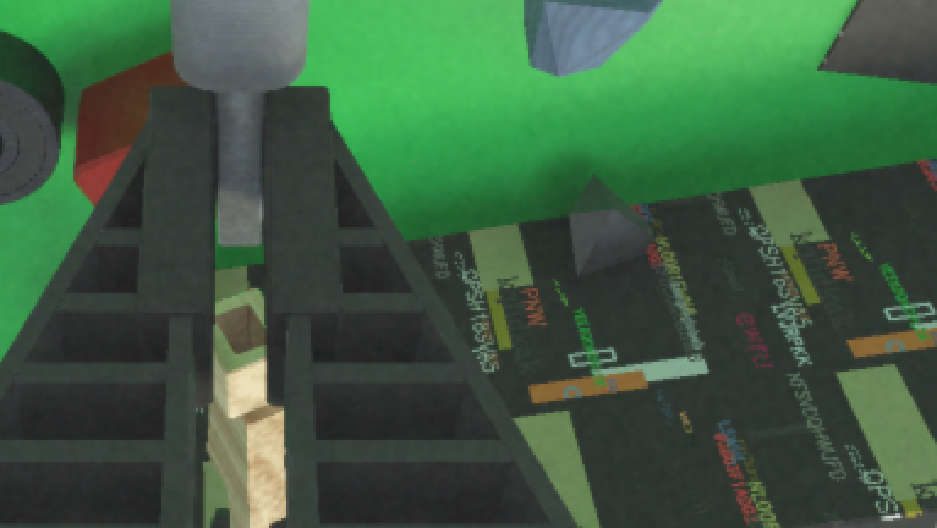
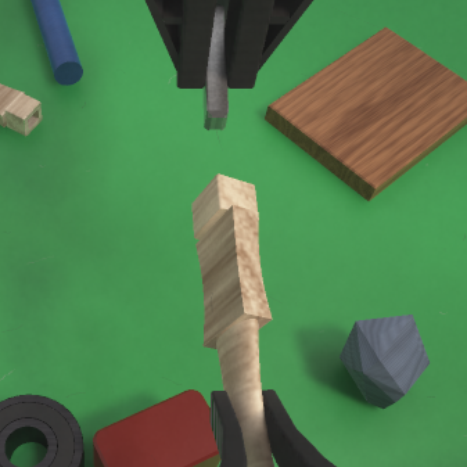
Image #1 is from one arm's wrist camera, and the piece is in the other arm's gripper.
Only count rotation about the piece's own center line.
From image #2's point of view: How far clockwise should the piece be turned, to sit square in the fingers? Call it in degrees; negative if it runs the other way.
-25
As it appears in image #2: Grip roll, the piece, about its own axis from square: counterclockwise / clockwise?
Clockwise
